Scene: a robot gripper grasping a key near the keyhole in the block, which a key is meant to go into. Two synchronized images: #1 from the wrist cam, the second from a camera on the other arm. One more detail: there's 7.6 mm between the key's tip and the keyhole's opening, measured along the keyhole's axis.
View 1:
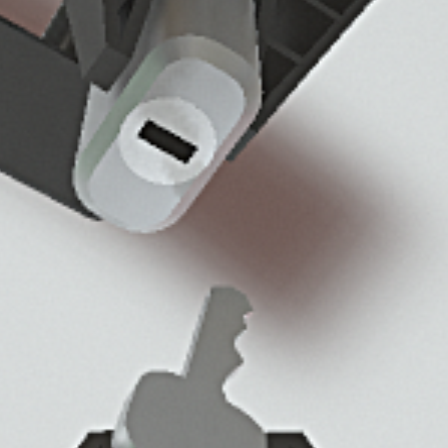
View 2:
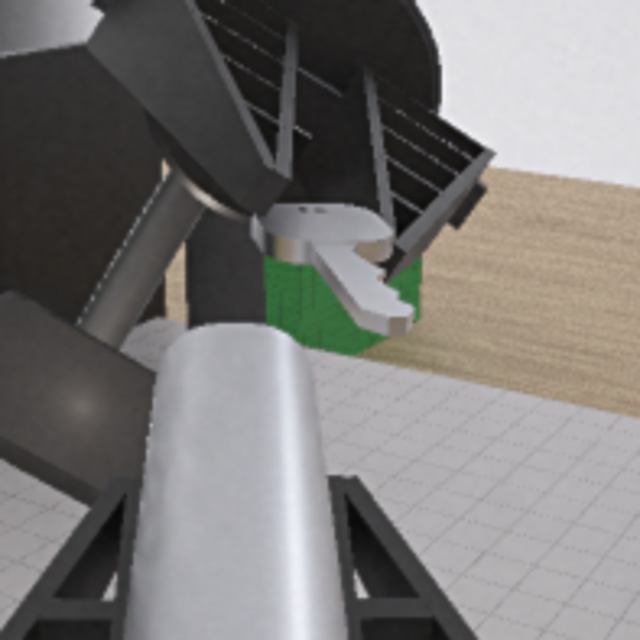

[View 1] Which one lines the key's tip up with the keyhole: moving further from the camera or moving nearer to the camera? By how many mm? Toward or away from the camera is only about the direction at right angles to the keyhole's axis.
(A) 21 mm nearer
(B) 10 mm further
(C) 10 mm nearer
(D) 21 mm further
A
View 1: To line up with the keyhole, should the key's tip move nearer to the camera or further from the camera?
nearer
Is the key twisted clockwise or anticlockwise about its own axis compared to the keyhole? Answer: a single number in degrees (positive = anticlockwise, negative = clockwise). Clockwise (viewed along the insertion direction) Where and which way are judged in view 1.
3.3
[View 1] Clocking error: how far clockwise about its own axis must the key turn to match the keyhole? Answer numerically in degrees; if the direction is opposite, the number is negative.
3.3
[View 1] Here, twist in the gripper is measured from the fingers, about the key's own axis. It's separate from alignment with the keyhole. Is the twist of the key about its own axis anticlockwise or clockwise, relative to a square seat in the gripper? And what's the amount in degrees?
clockwise, 29.4 deg
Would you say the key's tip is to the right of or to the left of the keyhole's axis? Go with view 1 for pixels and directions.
right
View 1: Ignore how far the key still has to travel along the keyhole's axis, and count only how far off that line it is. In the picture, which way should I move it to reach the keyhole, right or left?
left
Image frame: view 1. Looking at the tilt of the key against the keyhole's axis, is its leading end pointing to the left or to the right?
right
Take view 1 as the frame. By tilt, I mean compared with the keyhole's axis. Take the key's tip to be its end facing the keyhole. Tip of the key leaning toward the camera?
No
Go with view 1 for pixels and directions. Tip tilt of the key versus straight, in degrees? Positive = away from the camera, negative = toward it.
+6.2°
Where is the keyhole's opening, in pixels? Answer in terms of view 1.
(167,141)
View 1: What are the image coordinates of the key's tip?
(233,296)
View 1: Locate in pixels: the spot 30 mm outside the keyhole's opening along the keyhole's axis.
(160,257)
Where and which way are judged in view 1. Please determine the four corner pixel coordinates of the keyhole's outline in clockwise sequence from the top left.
(148,118), (198,147), (186,164), (136,136)
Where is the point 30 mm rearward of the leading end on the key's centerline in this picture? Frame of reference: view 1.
(203,411)
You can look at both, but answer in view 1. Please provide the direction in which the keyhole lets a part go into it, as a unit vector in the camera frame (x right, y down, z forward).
[-0.03, -0.64, 0.77]
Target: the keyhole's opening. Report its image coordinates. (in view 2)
(234,449)
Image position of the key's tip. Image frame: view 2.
(397,326)
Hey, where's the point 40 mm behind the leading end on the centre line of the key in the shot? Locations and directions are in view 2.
(316,227)
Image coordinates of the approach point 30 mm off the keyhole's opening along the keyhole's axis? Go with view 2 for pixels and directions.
(234,347)
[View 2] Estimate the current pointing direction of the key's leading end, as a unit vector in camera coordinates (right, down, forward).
[0.19, 0.44, -0.88]
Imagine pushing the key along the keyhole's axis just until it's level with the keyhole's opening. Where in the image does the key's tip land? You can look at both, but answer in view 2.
(405,351)
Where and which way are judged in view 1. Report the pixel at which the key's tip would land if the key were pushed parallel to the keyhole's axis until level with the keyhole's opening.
(232,267)
